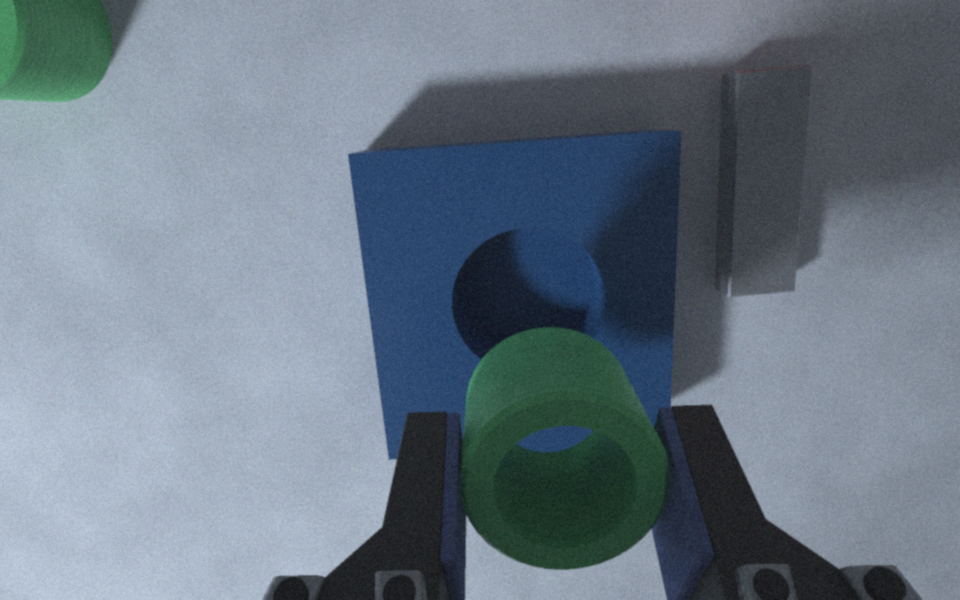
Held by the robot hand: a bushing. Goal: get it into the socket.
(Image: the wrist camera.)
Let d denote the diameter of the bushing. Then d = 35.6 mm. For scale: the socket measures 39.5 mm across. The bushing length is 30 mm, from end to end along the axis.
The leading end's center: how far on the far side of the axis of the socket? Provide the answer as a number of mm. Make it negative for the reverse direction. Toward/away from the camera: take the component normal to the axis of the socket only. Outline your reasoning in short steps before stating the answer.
Leading end at (547, 403), socket at (528, 304)
Gap along the axis ≈ 28.5 mm
Pushed straight in, it lands at (537, 353)
Its miss has a component of 50.7 px to the far side
Scale that way ≈ 3.6 px/mm
Offset = 50.7 / 3.6 = 14.1 mm
=> +14.1
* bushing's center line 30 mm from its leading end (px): (564, 487)
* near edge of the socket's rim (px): (513, 229)
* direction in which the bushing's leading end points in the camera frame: [0.02, -0.32, 0.95]
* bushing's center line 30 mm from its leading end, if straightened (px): (564, 487)
